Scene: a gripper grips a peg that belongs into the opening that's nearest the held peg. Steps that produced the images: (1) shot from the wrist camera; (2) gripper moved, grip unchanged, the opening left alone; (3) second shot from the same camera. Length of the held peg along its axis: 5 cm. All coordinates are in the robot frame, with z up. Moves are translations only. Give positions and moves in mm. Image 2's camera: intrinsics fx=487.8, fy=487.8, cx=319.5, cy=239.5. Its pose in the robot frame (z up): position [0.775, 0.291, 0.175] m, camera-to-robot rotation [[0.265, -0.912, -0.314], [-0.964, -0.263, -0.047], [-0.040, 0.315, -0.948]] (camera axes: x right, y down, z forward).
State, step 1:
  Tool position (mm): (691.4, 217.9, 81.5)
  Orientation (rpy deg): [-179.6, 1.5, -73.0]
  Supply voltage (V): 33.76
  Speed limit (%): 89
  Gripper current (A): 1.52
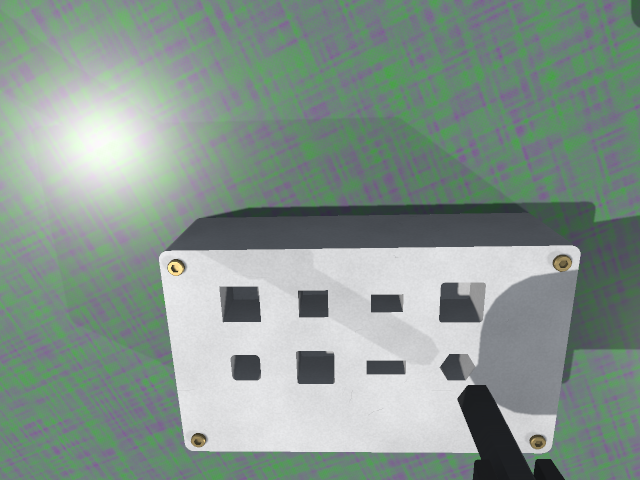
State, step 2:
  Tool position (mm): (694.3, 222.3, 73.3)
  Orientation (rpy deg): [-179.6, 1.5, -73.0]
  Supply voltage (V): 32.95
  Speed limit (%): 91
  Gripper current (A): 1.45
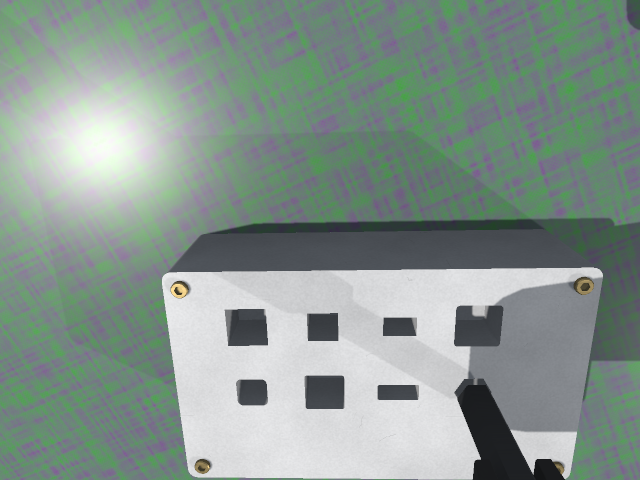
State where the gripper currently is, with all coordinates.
(694.3, 222.3, 73.3)
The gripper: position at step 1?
(691.4, 217.9, 81.5)
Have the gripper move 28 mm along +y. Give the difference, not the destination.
(0.0, 28.0, 0.0)
